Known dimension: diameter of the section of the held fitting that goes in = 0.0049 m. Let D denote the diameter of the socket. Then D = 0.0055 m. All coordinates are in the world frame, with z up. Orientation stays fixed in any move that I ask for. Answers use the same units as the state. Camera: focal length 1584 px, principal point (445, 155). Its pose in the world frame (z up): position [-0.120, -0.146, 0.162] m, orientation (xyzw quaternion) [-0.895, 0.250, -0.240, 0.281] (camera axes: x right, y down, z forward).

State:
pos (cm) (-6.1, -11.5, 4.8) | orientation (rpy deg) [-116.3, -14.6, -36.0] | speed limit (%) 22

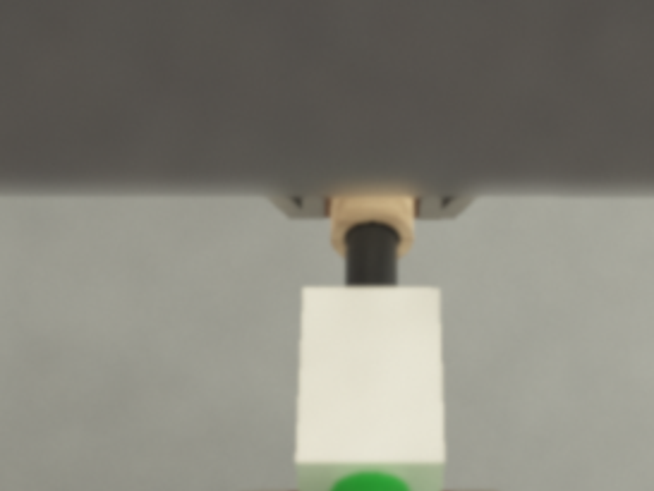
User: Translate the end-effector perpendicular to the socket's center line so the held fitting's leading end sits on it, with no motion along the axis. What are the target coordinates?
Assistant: (-6.1, -11.5, 4.8)
